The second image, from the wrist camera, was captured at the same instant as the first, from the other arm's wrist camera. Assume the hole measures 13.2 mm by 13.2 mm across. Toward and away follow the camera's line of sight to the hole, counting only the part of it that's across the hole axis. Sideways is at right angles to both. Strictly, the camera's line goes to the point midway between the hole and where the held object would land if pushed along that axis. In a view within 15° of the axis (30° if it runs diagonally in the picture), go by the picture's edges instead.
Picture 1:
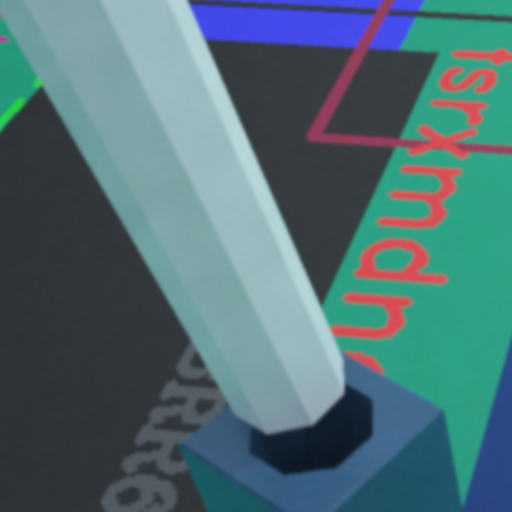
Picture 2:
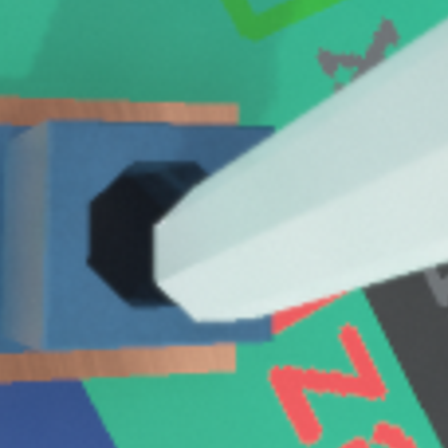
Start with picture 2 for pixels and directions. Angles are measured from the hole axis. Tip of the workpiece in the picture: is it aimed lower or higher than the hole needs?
lower

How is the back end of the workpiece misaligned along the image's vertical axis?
Tilted up

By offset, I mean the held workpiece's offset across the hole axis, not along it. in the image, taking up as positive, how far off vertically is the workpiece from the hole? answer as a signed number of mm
-1.9 mm

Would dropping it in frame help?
No

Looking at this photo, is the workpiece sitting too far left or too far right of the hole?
It's sitting too far right.

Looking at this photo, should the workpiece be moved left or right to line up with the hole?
It should be moved left.

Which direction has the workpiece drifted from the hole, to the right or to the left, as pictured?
It has drifted to the right.
